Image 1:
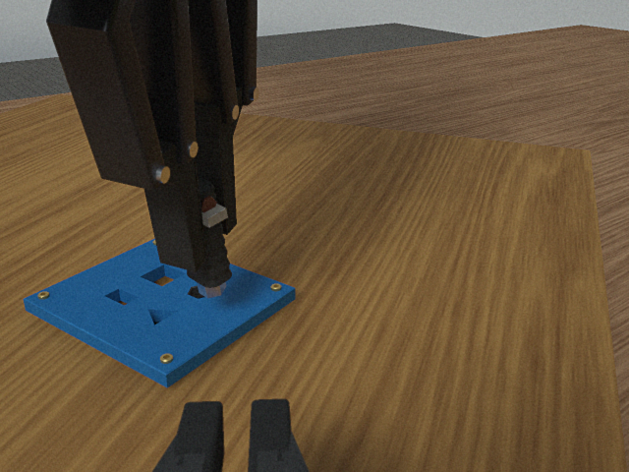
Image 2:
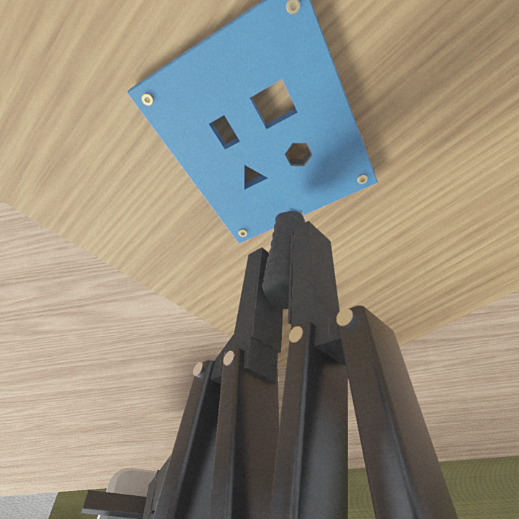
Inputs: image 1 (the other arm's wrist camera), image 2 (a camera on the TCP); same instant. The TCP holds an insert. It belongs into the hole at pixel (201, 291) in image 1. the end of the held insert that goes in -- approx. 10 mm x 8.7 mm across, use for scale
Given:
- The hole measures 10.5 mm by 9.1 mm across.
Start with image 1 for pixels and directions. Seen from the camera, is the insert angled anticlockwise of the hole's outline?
No

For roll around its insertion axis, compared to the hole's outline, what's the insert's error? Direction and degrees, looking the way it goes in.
Clockwise 9°

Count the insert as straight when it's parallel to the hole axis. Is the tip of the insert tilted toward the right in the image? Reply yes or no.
yes

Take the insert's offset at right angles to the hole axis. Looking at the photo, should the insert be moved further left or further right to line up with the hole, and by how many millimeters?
Further left, 4.3 mm

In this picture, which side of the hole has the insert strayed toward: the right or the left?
It has strayed toward the right.

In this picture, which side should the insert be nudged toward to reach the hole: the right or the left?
It should be nudged toward the left.

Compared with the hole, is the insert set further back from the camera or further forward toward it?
Further forward

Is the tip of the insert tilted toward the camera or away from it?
away
